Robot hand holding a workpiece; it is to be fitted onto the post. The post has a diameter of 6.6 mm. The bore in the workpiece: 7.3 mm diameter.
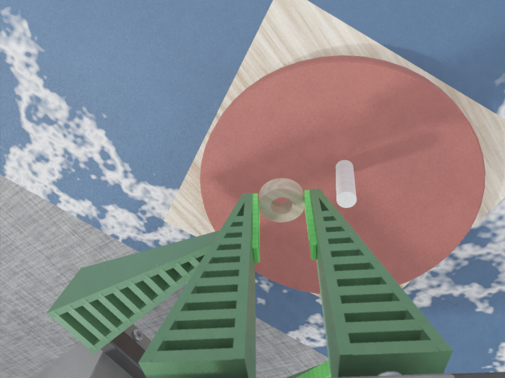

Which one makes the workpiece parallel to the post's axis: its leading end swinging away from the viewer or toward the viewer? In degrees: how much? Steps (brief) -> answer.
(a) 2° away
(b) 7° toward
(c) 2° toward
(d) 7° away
If it were straight, the workpiece would be seen about 34° from end-on
It's seen about 41° from end-on
Its back end leans 41 - 34 = 7° away from the viewer, so its leading end points toward the viewer
=> d

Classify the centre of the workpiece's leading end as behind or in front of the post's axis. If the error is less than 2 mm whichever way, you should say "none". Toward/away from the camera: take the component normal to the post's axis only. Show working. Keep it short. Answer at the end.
Leading end at (281, 194), post at (346, 199)
Gap along the axis ≈ 4.4 mm
Pushed straight on, it lands at (282, 187)
Its miss has a component of 8.4 px toward the viewer
Scale that way ≈ 2.45 px/mm
Offset = 8.4 / 2.45 = 3.4 mm
=> In front

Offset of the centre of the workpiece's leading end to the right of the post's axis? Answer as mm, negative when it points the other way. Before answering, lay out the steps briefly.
Leading end at (281, 194), post at (346, 199)
Gap along the axis ≈ 4.4 mm
Pushed straight on, it lands at (282, 187)
Its miss has a component of 64.7 px to the left
Scale that way ≈ 2.97 px/mm
Offset = 64.7 / 2.97 = 21.8 mm
=> -21.8

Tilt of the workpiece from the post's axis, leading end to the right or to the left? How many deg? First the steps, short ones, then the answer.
Leading end at (281, 194)
10 mm back along its center line: (282, 215)
If it were straight, that would be at (278, 212)
The difference has a component of 4.4 px to the right
At about 3.19 px/mm, that's 4.4 / 3.19 = 1.4 mm
Its back end leans asin(1.4 / 10) = 8° that way, so its leading end points to the left
=> Left, 8°

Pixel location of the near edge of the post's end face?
(347, 191)

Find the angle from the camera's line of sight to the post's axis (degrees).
34°

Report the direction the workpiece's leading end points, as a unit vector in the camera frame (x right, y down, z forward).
[0.01, -0.64, 0.77]
